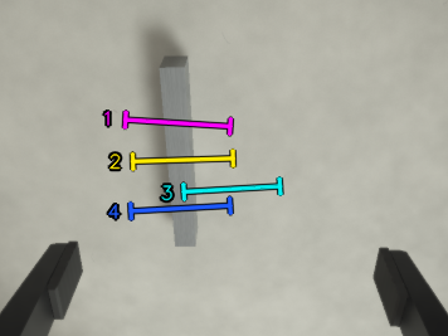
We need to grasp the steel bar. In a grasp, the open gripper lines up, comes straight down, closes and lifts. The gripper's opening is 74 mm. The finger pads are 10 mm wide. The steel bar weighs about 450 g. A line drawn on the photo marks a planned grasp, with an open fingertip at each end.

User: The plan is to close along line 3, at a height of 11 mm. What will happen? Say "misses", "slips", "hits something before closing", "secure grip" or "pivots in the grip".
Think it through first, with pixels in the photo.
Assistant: Open fingertips: (183, 191) and (280, 186)
Way in: a finger hits the steel bar at (180, 206).
Answer: hits something before closing
